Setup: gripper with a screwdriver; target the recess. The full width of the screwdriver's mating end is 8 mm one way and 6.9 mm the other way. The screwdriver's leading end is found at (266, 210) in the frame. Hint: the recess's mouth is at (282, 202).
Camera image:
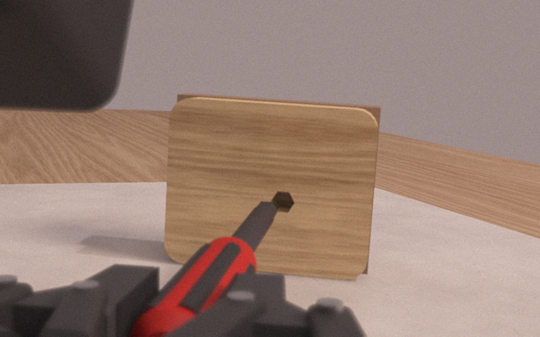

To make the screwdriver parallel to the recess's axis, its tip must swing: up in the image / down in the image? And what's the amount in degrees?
0°
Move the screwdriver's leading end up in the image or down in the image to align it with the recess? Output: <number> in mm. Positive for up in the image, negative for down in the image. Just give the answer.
1.3
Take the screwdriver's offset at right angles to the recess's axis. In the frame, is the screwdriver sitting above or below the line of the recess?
Below
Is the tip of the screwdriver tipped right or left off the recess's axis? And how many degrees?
0°
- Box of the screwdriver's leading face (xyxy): [257, 202, 275, 219]
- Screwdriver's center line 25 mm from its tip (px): (255, 225)
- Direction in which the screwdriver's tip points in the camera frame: [0.13, -0.13, 0.98]
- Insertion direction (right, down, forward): [0.14, -0.13, 0.98]
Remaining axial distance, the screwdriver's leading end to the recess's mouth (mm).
Unclear from nearly end-on: probably 7 to 35 mm. A look from the side would settle it.
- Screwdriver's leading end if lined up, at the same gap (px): (278, 207)
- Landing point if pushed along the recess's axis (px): (270, 205)
